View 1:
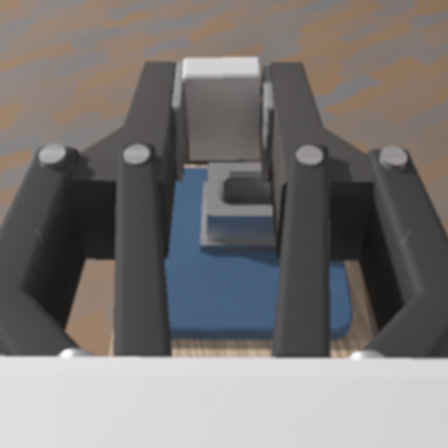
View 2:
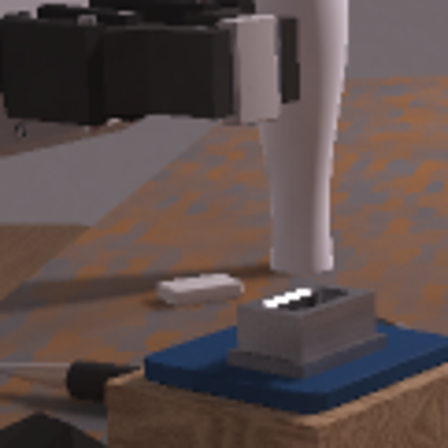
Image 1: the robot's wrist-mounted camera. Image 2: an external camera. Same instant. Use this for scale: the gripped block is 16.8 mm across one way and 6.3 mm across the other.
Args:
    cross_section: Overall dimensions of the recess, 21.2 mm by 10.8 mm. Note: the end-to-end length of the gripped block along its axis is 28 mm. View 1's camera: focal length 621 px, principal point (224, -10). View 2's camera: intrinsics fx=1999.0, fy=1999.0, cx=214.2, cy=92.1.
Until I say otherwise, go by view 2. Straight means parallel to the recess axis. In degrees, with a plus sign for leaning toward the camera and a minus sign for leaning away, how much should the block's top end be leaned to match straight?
+2°
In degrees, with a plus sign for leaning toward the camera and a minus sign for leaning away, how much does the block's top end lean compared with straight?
-2°
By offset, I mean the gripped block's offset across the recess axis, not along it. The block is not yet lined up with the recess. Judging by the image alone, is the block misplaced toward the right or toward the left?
Toward the left
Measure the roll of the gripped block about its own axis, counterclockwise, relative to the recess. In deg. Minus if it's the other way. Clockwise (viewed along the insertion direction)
1
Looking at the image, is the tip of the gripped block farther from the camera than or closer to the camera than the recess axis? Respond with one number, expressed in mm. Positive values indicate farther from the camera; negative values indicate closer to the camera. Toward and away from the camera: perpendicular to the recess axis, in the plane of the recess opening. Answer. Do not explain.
22.7
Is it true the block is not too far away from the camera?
No
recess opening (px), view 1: (256, 187)
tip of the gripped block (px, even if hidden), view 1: (224, 151)
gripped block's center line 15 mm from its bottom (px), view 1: (223, 107)
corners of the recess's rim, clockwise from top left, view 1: (223, 174), (289, 174), (292, 202), (222, 202)
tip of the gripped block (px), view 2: (251, 122)
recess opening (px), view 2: (306, 298)
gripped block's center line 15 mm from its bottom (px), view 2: (248, 65)
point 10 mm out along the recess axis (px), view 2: (305, 259)
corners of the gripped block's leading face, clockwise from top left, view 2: (224, 125), (262, 118), (277, 119), (240, 126)
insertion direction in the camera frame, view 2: [0.04, 0.99, 0.14]
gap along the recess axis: 42.1 mm
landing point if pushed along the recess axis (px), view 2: (256, 279)
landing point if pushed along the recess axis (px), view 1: (225, 257)
